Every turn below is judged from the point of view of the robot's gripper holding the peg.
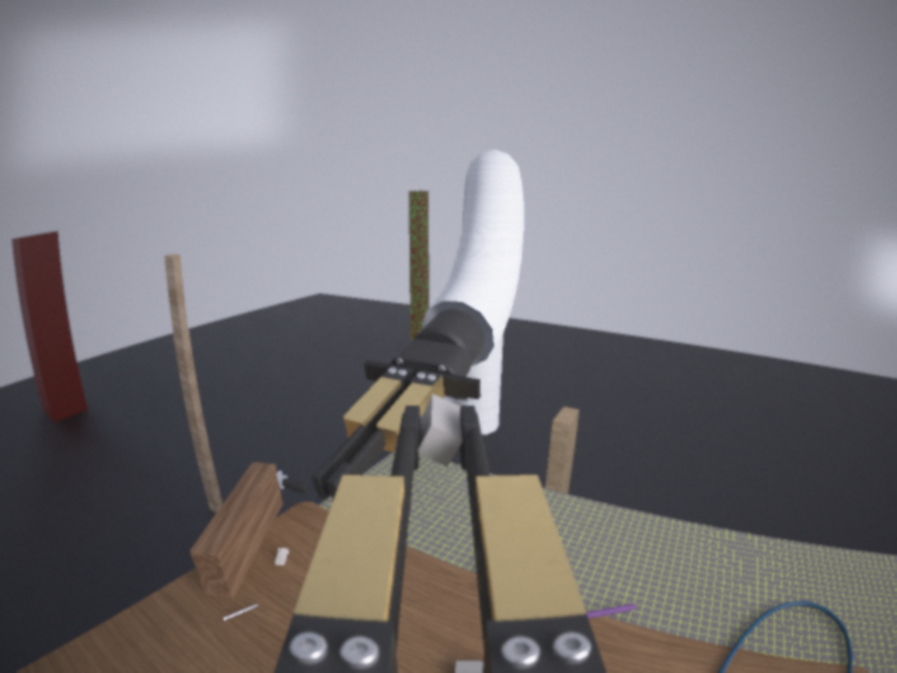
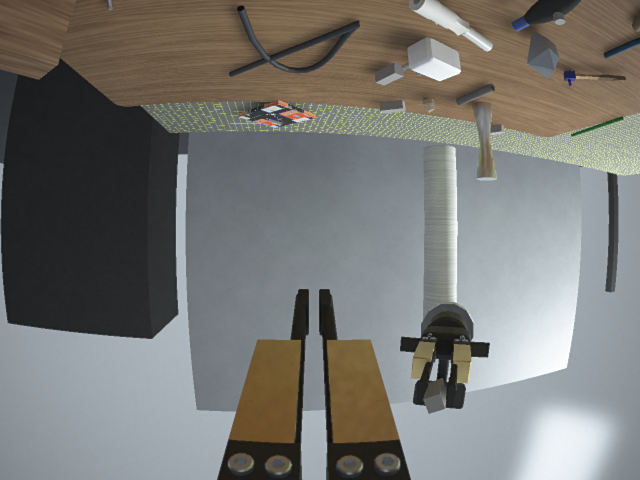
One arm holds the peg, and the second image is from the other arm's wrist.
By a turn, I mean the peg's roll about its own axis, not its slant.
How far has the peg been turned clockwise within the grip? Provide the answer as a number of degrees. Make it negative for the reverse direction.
+26

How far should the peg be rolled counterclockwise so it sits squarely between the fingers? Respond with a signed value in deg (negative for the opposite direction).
+26
